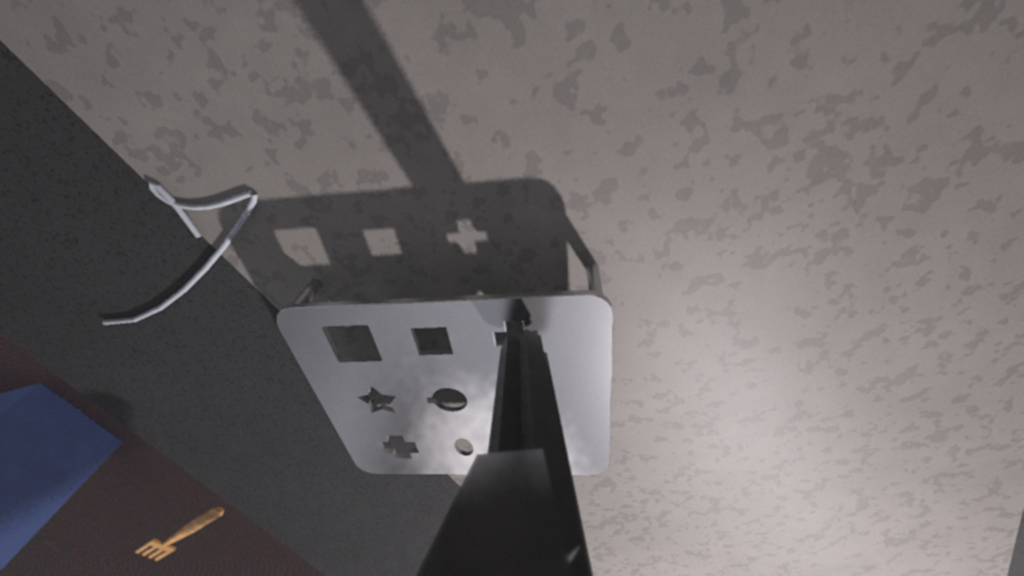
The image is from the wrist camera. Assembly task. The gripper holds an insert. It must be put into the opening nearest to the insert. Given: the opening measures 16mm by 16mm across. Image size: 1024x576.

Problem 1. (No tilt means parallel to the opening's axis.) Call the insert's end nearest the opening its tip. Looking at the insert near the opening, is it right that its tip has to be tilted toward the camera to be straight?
Yes
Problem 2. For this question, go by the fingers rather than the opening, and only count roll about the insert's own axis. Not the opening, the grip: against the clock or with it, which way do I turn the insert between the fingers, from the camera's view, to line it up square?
against
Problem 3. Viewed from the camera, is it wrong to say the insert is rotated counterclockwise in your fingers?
Yes
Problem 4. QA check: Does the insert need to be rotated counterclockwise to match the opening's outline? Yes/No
Yes
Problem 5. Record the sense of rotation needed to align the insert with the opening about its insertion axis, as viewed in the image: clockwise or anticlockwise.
anticlockwise
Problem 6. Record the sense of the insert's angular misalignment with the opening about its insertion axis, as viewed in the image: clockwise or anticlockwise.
clockwise
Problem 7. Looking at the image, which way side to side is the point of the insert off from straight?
Left
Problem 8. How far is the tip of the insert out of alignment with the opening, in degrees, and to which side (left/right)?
2 degrees, left
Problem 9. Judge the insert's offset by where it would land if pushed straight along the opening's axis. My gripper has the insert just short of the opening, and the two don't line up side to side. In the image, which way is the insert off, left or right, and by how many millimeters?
Right, 3.2 mm
